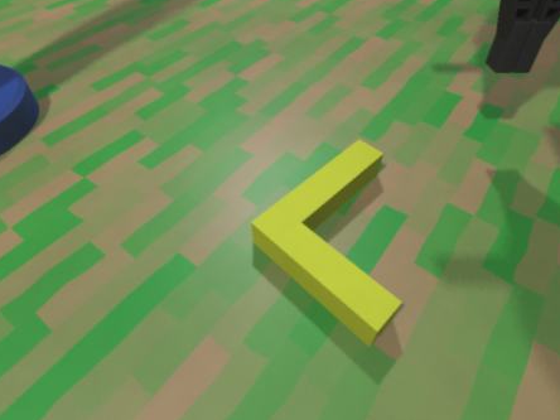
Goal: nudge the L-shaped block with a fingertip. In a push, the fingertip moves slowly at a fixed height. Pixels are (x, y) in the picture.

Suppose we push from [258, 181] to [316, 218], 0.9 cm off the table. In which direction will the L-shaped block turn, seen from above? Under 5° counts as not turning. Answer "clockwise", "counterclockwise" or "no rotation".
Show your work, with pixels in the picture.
In the picture, it goes mostly right.
The center of mass is at [325, 226].
The push's line passes through the center of mass.
Pushing right, through the center of mass, slides it with almost no turn.
Answer: no rotation
